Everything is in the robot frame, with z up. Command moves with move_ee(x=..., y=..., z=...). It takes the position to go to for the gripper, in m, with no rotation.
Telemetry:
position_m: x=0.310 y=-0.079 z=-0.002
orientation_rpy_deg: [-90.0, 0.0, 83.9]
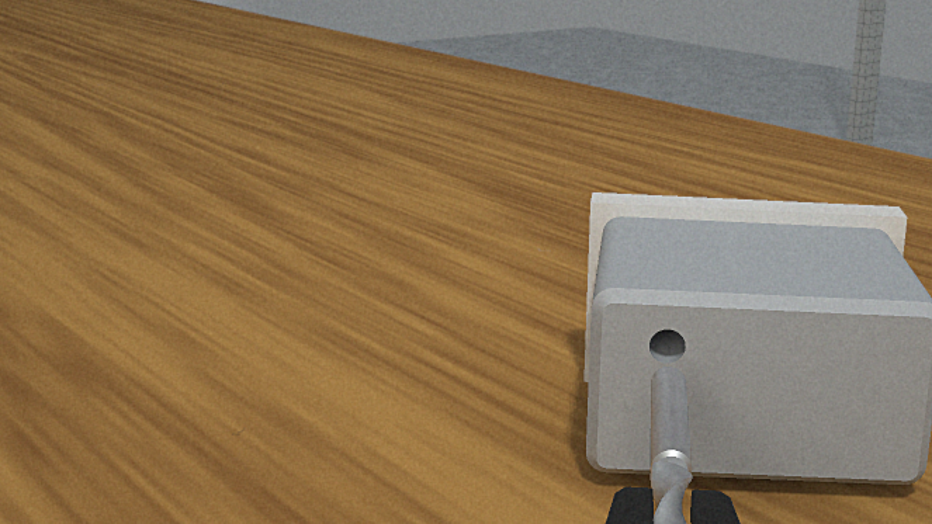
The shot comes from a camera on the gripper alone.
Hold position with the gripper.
move_ee(x=0.310, y=-0.079, z=-0.002)

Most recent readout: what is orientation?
[-90.0, 0.0, 83.9]
